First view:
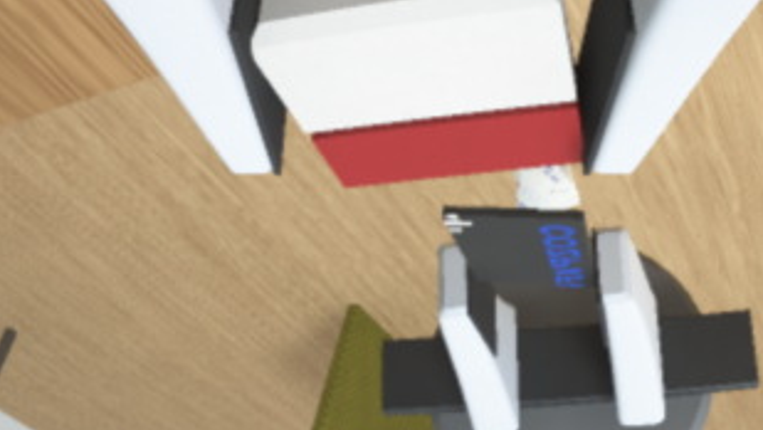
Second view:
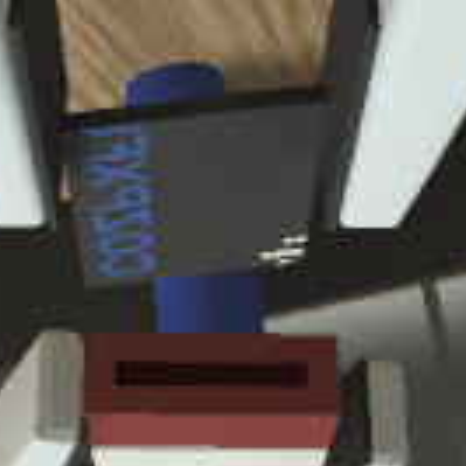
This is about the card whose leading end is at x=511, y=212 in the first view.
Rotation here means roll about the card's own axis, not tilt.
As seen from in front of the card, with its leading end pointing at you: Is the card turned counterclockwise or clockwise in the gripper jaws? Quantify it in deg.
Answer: 8.3 degrees clockwise
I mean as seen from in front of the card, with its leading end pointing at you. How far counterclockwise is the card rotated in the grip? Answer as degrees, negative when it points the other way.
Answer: -8.3
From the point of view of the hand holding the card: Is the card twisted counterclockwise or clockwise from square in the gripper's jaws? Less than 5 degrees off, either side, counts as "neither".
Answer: counterclockwise
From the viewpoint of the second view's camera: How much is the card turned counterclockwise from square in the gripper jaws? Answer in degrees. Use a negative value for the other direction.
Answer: 8.3
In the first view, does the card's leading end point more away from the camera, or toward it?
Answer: toward
